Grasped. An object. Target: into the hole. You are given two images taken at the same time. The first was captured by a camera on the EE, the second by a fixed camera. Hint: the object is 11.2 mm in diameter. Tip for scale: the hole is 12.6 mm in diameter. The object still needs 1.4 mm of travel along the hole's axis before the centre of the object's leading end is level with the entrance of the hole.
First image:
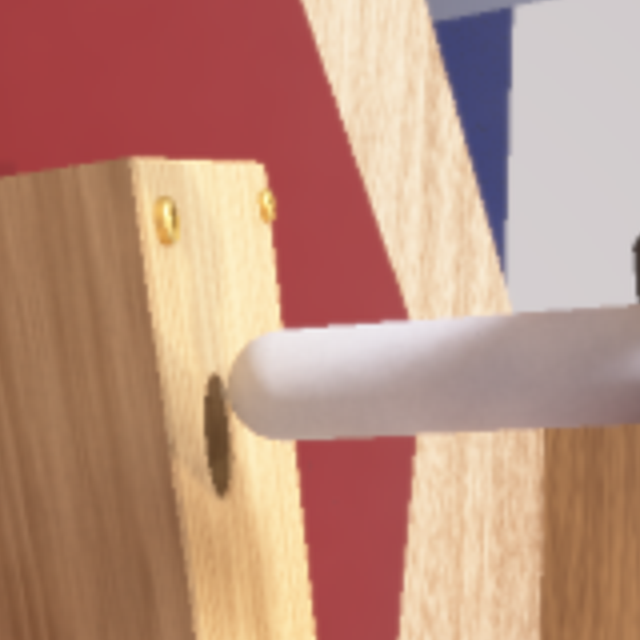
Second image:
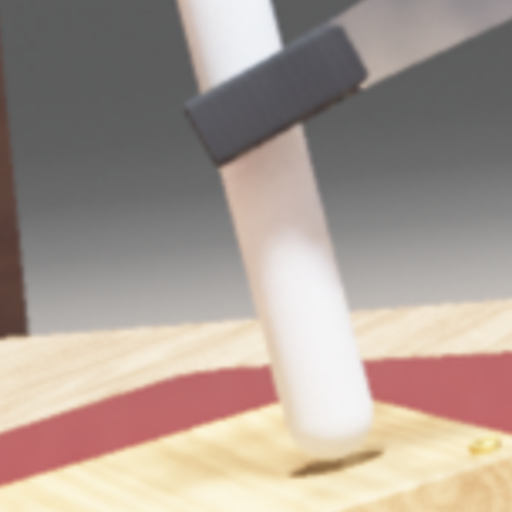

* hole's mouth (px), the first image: (220, 437)
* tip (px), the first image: (229, 389)
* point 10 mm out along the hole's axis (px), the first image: (316, 429)
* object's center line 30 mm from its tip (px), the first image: (534, 370)
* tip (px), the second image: (339, 457)
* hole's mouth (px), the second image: (336, 462)
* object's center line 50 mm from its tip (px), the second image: (242, 73)
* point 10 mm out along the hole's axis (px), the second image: (317, 386)
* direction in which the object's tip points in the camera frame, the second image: [0.25, 0.97, -0.02]
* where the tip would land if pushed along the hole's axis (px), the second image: (342, 467)
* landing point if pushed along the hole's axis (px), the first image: (216, 390)
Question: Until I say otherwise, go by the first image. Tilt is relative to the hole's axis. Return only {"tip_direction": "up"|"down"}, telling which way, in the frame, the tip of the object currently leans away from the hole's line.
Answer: {"tip_direction": "up"}
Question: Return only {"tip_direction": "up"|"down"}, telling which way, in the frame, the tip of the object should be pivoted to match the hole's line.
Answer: {"tip_direction": "down"}
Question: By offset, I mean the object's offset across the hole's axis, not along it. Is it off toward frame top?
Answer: Yes
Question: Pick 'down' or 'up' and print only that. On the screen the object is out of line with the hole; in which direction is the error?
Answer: up
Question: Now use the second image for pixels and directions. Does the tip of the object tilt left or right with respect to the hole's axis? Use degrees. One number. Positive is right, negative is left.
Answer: 1
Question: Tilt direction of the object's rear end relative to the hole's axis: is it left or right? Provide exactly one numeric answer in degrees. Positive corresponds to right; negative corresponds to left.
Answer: -1
